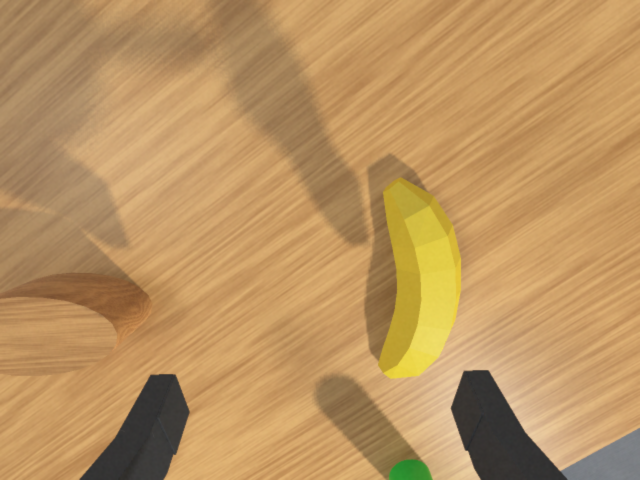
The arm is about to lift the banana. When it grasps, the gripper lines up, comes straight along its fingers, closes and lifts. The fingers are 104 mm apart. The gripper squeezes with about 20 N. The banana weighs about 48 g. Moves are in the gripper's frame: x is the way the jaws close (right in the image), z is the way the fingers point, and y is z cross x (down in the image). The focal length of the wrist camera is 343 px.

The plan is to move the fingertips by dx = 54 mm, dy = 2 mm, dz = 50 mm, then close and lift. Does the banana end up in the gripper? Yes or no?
Yes

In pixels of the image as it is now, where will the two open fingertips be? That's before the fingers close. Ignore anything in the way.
(323, 305) and (528, 302)
